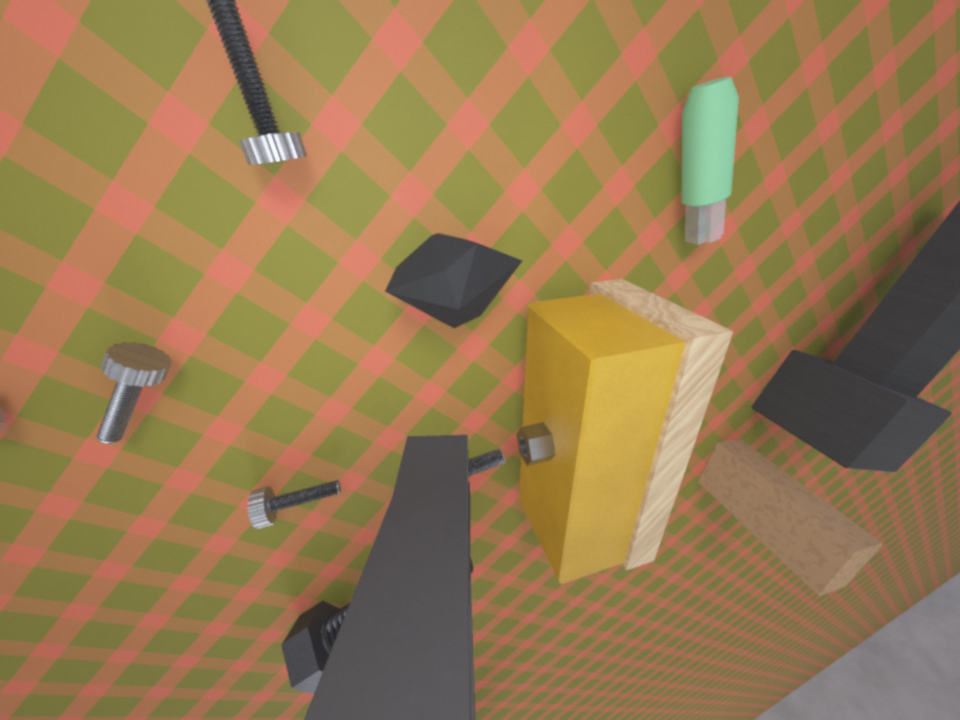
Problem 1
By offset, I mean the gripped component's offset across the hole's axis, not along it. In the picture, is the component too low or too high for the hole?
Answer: It's too low in the picture.

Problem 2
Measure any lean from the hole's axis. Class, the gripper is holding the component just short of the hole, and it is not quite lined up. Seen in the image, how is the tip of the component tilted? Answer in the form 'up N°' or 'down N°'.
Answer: up 6°

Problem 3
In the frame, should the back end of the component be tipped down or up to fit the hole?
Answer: up
